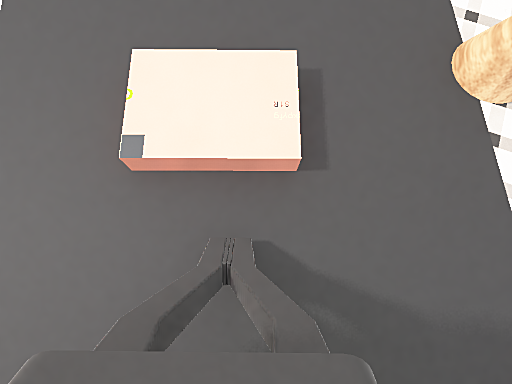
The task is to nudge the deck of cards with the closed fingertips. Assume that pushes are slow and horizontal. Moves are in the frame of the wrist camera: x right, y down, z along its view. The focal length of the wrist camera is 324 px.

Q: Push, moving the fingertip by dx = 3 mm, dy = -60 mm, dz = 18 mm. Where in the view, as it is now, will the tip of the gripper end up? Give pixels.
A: [239, 126]

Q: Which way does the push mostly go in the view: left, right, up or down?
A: up

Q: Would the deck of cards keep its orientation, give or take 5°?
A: No.

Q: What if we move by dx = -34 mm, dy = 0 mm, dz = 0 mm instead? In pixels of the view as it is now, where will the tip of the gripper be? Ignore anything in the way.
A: [157, 247]
